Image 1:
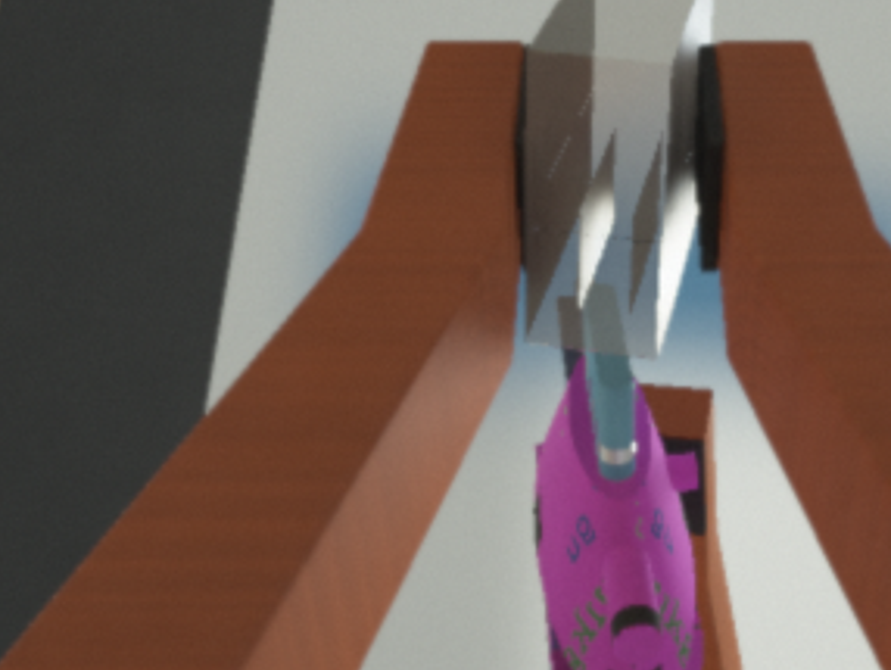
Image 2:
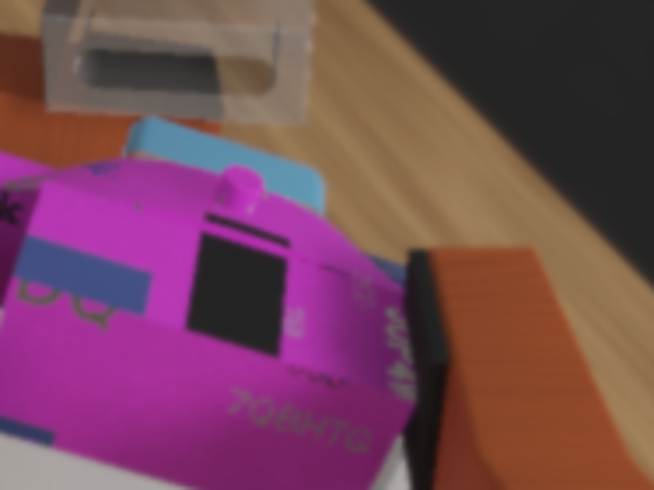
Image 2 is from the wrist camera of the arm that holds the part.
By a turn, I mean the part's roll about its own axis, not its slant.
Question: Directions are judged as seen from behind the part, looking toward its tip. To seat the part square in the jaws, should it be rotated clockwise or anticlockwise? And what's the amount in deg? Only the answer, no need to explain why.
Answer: anticlockwise, 17°
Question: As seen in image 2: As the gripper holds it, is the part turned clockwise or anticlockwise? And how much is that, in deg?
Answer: clockwise, 17°
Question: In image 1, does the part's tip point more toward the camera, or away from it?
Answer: toward
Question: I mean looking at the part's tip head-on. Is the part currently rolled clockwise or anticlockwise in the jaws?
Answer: anticlockwise
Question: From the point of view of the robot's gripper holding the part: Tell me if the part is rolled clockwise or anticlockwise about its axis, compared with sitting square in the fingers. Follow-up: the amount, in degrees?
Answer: clockwise, 17°
